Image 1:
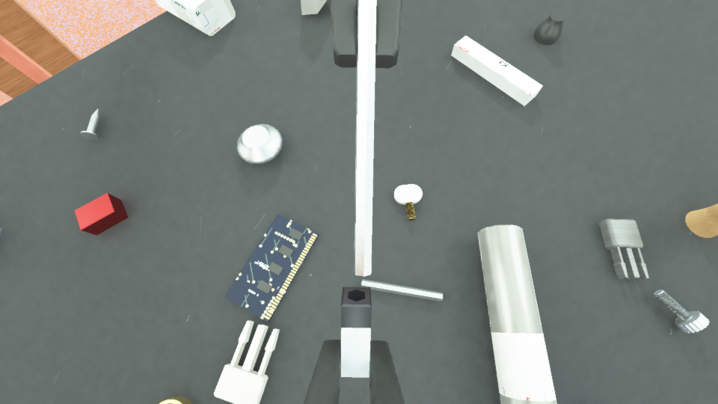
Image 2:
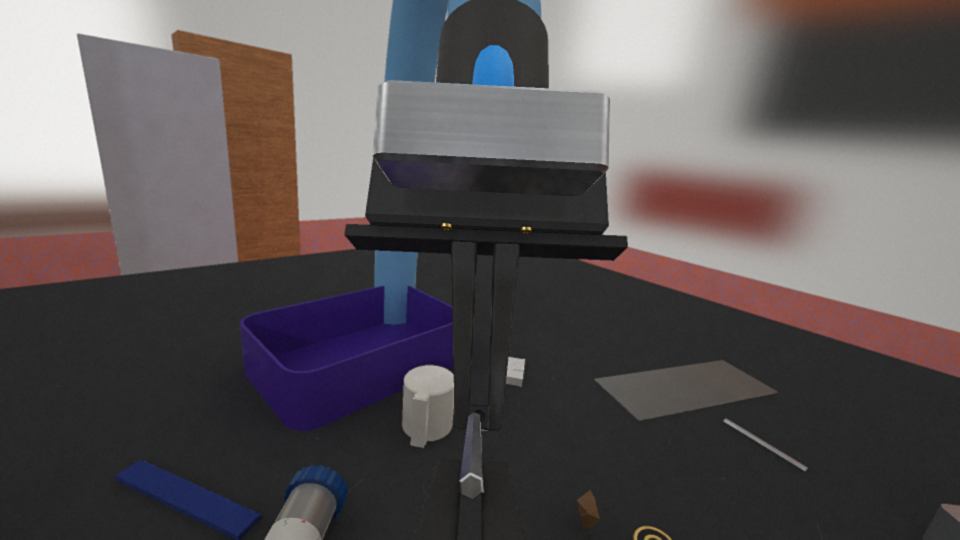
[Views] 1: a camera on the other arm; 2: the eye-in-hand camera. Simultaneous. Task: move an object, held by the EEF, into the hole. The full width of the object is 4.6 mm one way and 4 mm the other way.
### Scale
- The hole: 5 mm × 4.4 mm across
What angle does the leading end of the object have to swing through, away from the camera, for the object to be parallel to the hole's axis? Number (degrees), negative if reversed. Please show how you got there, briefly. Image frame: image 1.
If it were straight, the object would be seen about 58° from end-on
It's seen about 70° from end-on
Its tail end leans 70 - 58 = 12° further from the camera, so its leading end points nearer to the camera
So: 12
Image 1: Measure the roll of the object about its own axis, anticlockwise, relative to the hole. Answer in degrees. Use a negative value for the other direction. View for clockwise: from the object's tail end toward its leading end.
8
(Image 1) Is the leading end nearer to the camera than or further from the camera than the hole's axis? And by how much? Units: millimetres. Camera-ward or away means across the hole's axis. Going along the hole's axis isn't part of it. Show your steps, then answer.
Leading end at (362, 274), hole at (356, 295)
Gap along the axis ≈ 5.4 mm
Pushed straight in, it lands at (361, 292)
Its miss has a component of 2.5 px further from the camera
Scale that way ≈ 2.39 px/mm
Offset = 2.5 / 2.39 = 1.0 mm
So: further, 1.0 mm
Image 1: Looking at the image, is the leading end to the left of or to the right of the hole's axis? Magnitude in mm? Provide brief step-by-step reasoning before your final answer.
Leading end at (362, 274), hole at (356, 295)
Gap along the axis ≈ 5.4 mm
Pushed straight in, it lands at (361, 292)
Its miss has a component of 5.4 px to the right
Scale that way ≈ 3.96 px/mm
Offset = 5.4 / 3.96 = 1.4 mm
So: right, 1.4 mm
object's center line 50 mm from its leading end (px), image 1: (365, 64)
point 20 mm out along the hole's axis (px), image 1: (357, 221)
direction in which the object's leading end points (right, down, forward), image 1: [-0.01, 0.99, 0.10]
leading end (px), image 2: (474, 419)
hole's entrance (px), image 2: (478, 416)
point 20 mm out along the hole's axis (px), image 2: (479, 413)
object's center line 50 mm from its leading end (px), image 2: (472, 461)
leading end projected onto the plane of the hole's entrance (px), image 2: (474, 419)
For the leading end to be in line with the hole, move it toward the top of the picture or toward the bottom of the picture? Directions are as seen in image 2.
up
